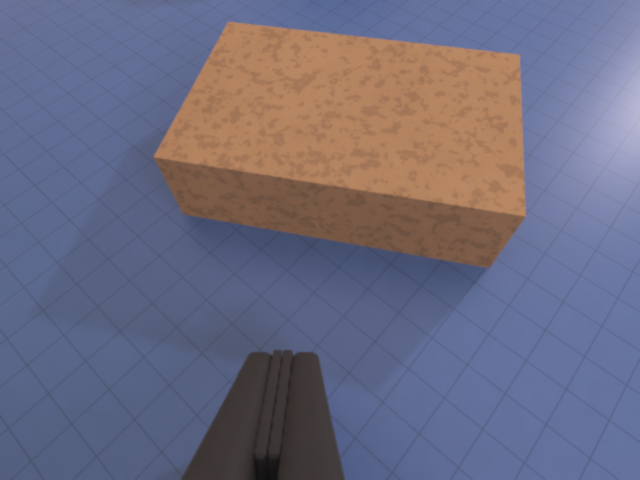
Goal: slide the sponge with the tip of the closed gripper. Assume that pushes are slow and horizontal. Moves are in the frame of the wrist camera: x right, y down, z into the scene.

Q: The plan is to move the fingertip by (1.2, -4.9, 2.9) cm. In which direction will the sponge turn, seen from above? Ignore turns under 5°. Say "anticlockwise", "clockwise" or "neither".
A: neither

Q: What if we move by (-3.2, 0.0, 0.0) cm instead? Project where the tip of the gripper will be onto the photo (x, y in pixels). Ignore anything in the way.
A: (142, 374)

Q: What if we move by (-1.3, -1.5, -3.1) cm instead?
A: (184, 338)

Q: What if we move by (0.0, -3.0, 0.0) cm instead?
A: (284, 239)
